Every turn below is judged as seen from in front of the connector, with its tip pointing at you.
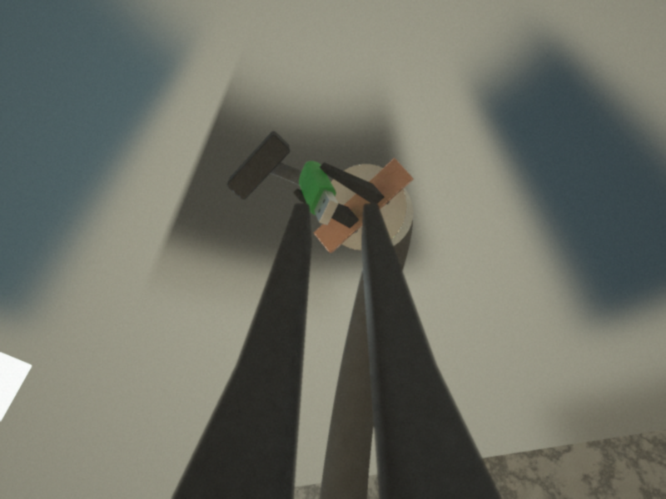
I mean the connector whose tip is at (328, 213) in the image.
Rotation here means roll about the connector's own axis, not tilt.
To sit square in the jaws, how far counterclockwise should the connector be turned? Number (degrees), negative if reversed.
-22
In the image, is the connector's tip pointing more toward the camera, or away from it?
Toward
